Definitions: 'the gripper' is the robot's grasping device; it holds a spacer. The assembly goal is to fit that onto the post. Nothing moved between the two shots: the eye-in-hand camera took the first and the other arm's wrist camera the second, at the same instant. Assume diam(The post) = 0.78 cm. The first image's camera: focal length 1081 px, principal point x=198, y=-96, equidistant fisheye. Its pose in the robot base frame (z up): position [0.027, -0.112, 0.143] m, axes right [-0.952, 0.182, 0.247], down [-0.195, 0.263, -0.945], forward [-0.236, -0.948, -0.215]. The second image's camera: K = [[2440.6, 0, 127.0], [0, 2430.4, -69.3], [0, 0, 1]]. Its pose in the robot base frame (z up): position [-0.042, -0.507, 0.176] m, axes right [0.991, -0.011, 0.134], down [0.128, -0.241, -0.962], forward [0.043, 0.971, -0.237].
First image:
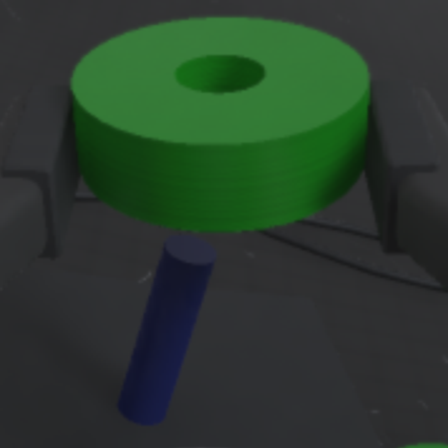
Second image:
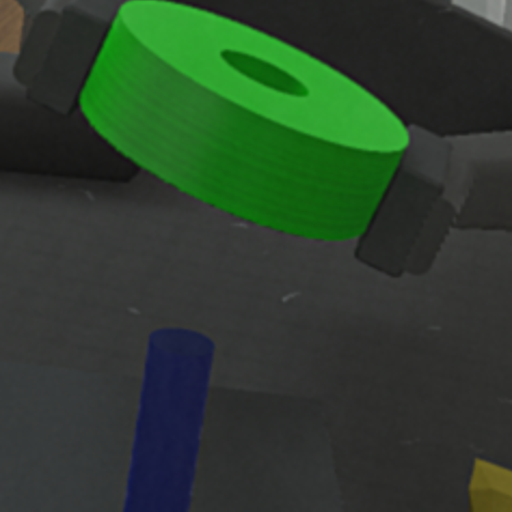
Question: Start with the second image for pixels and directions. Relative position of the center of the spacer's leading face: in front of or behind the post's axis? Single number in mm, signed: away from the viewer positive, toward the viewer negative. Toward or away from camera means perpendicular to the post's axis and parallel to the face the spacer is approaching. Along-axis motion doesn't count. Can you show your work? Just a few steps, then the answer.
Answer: The second image: lower end at x=222, y=161, post at x=181, y=341
The first image: lower end at x=221, y=155, post at x=190, y=249
Let g be the gap along the axis, d the offset away from the second image's camera, and s the offset to the right in the second image
s ≈ 1.5 mm
In the second image it looks 21.6 mm out along the axis: 0.92 g + 0.39 d = 21.6
In the first image it looks 12.9 mm out along the axis: 0.86 g - 0.49 d - 0.12 s = 12.9
Solving: g = 20.0 mm, d = 8.3 mm
Final answer: 8.3
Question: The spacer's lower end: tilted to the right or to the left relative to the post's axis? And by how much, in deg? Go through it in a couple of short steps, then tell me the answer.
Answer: Lower end at x=222, y=161
10 mm back along its center line: x=257, y=87
If it were straight, that would be at x=234, y=81
The difference has a component of 23.6 px to the right
At about 8.52 px/mm, that's 23.6 / 8.52 = 2.8 mm
Its rear end leans asin(2.8 / 10) = 16° that way, so its lower end points to the left
Final answer: left, 16 degrees
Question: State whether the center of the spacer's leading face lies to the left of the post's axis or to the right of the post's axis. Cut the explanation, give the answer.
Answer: right
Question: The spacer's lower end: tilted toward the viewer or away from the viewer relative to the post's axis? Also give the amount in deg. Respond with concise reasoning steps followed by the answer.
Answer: If it were straight, the spacer would be seen about 71° from end-on
It's seen about 74° from end-on
Its rear end leans 74 - 71 = 3° away from the viewer, so its lower end points toward the viewer
Final answer: toward, 3 degrees
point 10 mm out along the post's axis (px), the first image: x=207, y=190
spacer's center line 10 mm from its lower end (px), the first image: x=220, y=87
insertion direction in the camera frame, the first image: [-0.25, 0.95, 0.21]
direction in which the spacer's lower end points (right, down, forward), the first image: [0.03, 0.96, 0.28]
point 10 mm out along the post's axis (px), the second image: x=193, y=262
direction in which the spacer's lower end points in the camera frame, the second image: [-0.41, 0.89, 0.21]
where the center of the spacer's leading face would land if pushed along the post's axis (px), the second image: x=198, y=316
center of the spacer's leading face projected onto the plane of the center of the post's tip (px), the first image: x=184, y=279
